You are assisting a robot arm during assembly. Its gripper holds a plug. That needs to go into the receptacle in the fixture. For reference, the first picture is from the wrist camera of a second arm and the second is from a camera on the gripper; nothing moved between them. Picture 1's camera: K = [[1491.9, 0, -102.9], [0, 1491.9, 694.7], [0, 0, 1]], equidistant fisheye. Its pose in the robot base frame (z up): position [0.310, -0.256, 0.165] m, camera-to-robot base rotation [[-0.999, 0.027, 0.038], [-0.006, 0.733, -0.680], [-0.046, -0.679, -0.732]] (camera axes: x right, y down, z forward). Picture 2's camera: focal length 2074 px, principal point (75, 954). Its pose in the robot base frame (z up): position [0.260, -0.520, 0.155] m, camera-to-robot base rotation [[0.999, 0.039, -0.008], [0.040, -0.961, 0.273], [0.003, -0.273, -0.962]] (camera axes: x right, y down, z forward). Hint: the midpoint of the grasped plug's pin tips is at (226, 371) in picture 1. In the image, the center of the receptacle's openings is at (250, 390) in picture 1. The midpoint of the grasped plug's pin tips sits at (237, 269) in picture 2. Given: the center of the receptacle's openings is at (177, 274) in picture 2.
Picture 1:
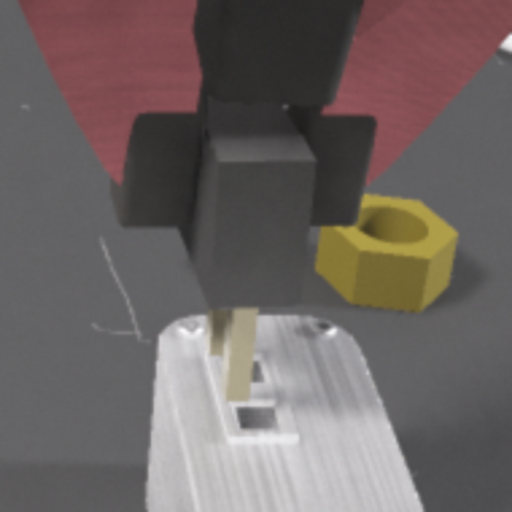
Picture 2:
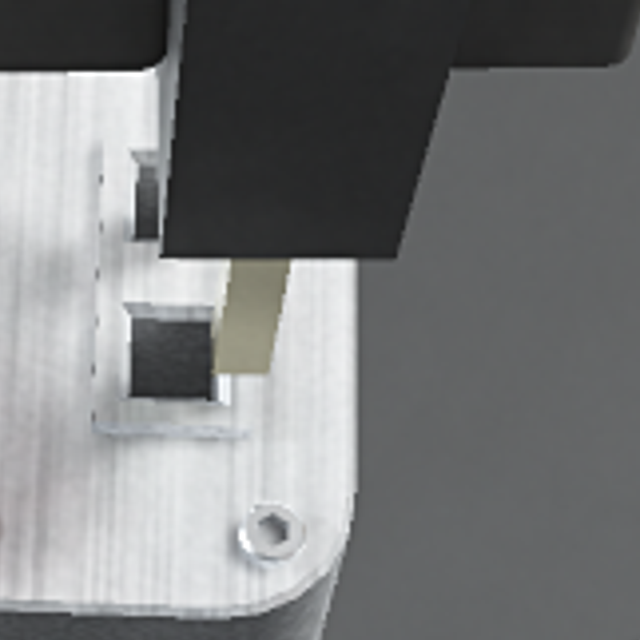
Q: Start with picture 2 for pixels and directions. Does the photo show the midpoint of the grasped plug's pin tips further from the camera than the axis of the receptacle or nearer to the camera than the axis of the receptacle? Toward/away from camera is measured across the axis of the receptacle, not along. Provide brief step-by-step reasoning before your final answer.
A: Picture 2: tip at (237, 269), receptacle at (177, 274)
Picture 1: tip at (226, 371), receptacle at (250, 390)
Let g be the gap along the axis, d the offset away from picture 2's camera, and s the offset to the right in picture 2
s ≈ 3.9 mm
In picture 2 it looks 0.6 mm out along the axis: 0.56 g + 0.83 d - 0.02 s = 0.6
In picture 1 it looks 2.4 mm out along the axis: 0.82 g - 0.56 d - 0.1 s = 2.4
Solving: g = 2.7 mm, d = -1.0 mm
=> nearer

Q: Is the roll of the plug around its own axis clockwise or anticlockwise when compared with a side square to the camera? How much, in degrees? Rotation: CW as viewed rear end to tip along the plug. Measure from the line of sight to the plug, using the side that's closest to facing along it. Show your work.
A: Across its tip, its midline runs from (209, 269) to (264, 270)
Square to the camera, that would run from (210, 265) to (264, 274)
So it's rolled about 10° anticlockwise
=> 10° anticlockwise

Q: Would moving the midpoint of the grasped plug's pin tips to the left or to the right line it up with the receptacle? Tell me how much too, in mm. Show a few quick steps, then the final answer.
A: Tip at (237, 269), receptacle at (177, 274)
Gap along the axis ≈ 2.7 mm
Pushed straight in, it lands at (234, 293)
Its miss has a component of 58.3 px to the right
Scale that way ≈ 14.96 px/mm
Offset = 58.3 / 14.96 = 3.9 mm
=> 3.9 mm left

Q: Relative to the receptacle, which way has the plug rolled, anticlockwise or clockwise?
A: anticlockwise
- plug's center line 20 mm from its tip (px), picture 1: (235, 257)
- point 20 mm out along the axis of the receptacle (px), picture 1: (264, 278)
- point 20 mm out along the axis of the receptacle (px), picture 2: (194, 70)
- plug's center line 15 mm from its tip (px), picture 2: (262, 118)
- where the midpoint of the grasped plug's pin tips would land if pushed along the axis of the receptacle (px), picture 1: (224, 385)

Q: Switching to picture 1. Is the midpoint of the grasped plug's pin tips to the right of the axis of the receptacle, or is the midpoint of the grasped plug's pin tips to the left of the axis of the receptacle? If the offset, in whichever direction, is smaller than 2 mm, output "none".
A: left

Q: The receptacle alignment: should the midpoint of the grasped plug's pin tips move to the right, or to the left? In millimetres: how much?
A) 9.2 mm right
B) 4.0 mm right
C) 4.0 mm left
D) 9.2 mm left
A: B

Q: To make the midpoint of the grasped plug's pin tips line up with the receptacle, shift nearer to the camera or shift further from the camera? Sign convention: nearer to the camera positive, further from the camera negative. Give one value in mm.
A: +0.4
